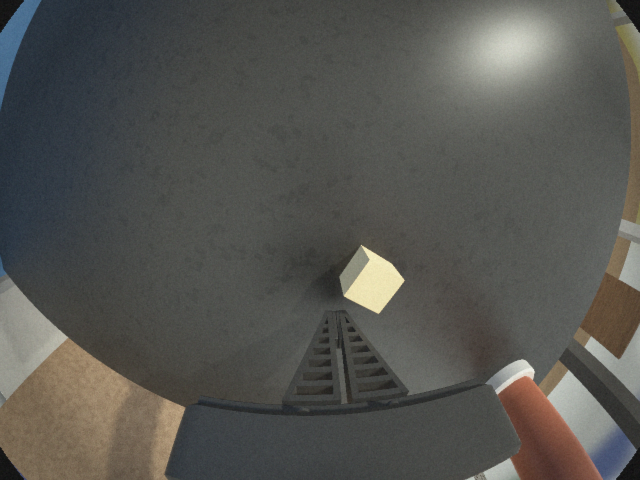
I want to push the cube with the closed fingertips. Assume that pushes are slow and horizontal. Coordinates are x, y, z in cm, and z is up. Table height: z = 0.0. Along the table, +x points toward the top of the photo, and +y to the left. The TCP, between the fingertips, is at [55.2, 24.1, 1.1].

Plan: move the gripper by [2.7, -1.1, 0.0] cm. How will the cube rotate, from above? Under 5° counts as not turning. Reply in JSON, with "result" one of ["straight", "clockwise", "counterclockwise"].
{"result": "clockwise"}

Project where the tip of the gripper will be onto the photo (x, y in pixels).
[355, 275]

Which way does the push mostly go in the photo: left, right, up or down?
up

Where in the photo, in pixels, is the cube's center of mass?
[369, 278]

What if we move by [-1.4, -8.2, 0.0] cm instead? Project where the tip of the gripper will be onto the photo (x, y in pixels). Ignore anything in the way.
[447, 323]
